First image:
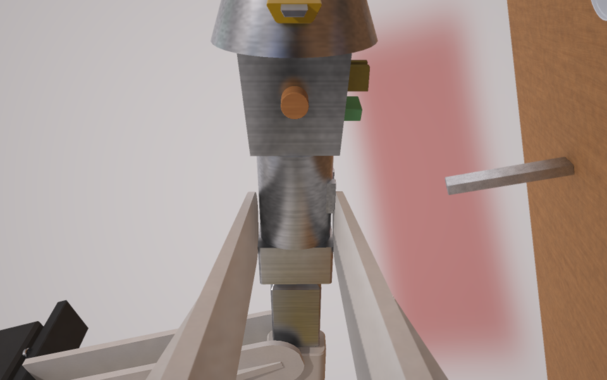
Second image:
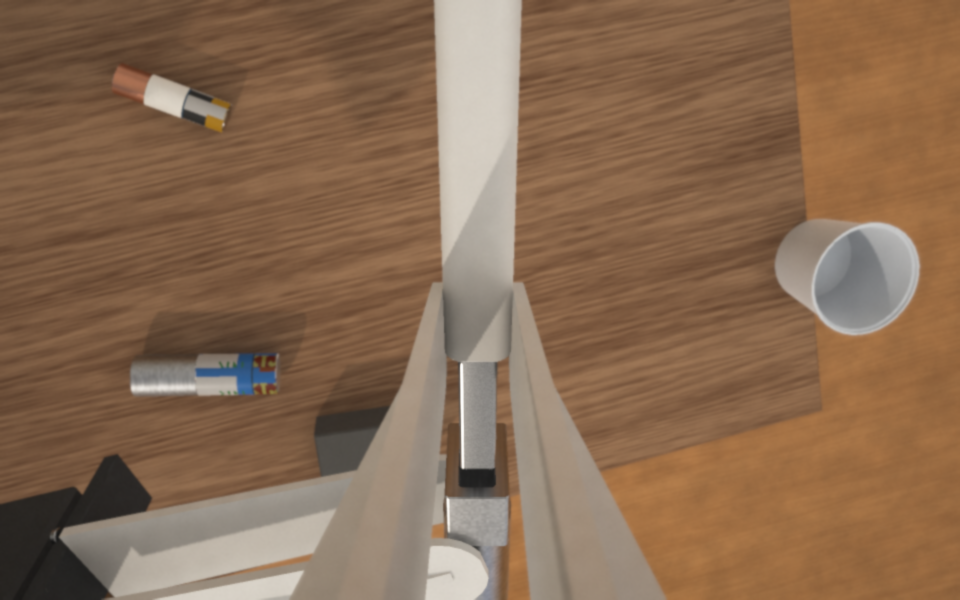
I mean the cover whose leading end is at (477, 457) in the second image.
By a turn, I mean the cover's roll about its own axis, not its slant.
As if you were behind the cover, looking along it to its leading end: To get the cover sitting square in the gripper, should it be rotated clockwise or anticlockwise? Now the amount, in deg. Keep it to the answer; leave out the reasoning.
0°
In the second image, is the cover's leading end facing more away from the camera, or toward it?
Toward
